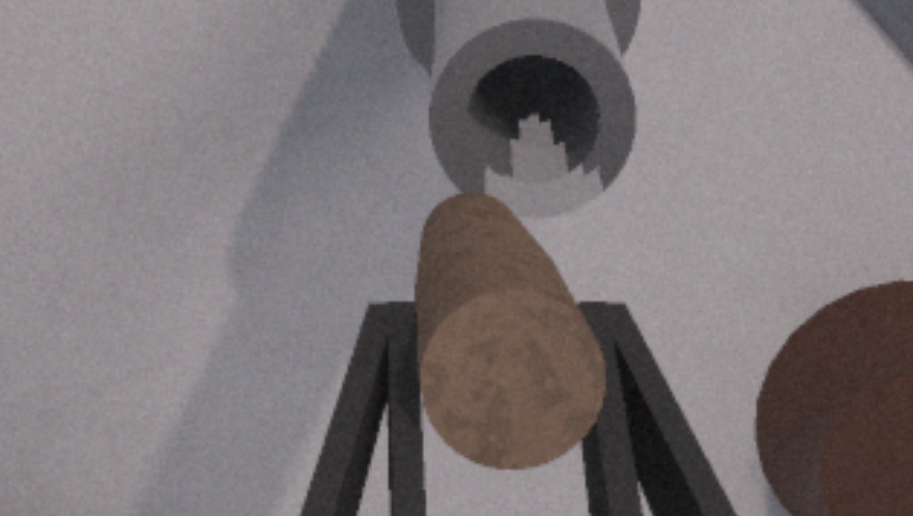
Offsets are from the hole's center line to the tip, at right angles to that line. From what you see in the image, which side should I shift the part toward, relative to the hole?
The right
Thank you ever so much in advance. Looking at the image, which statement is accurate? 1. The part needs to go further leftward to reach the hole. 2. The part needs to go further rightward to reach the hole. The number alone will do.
2
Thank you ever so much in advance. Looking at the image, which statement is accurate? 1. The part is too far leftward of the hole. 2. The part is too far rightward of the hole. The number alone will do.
1
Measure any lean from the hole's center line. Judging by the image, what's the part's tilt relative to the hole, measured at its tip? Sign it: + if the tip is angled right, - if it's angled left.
-4°
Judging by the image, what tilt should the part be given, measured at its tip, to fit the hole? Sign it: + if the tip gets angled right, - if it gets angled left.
4°
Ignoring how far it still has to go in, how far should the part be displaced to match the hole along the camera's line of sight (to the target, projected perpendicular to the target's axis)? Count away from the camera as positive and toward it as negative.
-8.8 mm
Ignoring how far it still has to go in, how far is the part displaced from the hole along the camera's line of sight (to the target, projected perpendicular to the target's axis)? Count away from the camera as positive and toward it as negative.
+8.8 mm
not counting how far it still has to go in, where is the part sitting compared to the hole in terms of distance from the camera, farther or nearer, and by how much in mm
farther, 8.8 mm
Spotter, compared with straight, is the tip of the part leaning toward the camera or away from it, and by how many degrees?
Away from the camera, 6°
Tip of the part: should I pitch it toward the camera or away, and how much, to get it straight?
Toward, 6°
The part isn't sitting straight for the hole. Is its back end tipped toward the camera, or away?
Toward
